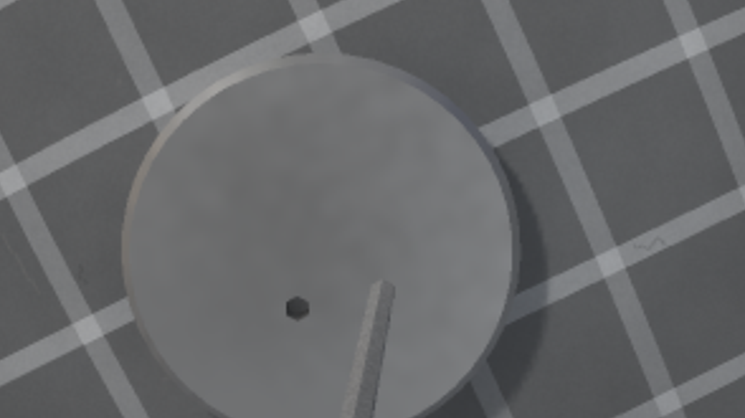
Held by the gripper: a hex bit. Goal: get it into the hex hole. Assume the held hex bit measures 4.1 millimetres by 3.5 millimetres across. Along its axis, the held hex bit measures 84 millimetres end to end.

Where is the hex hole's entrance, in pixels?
(297, 308)

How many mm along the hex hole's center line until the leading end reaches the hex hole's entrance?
Can't tell exactly from nearly end-on: probably 12 to 32 mm. A side view would help.

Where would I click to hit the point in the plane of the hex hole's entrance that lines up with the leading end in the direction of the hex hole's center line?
(377, 265)

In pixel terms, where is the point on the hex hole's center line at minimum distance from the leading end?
(294, 337)

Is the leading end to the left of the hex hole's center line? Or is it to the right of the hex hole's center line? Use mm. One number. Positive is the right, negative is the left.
15

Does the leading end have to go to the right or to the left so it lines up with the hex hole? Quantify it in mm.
Left, 15 mm

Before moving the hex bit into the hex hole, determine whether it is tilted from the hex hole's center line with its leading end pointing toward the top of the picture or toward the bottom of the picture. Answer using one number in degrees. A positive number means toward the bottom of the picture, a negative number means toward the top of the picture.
-6

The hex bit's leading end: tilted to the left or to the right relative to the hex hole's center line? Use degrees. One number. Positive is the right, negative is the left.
7

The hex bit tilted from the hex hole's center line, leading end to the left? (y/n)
No

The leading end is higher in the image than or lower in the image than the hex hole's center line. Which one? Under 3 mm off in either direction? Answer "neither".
Higher

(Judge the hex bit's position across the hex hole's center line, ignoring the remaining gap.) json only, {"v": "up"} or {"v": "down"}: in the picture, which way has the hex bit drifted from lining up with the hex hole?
{"v": "up"}
